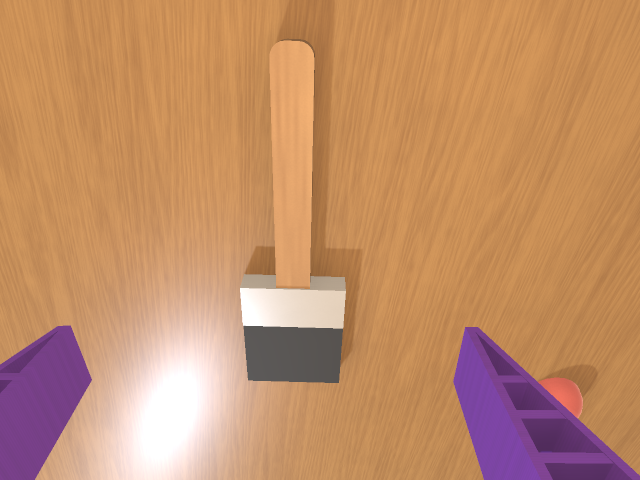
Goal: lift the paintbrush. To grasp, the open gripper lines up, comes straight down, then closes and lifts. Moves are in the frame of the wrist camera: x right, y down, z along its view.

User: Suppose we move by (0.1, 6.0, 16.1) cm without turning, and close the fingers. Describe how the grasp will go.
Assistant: It's held firmly, and lifts cleanly.

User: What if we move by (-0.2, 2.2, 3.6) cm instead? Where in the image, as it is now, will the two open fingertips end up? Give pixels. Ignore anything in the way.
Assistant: (141, 391) and (415, 392)

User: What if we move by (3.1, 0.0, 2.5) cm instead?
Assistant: (235, 330) and (533, 331)

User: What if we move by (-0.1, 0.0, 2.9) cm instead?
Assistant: (133, 327) and (423, 328)

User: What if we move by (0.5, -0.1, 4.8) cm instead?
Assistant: (176, 312) and (427, 313)

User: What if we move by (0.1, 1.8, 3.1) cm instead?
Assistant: (141, 385) and (427, 386)

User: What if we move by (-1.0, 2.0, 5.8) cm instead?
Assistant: (143, 365) and (378, 366)

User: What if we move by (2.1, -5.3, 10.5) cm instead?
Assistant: (249, 186) and (429, 186)
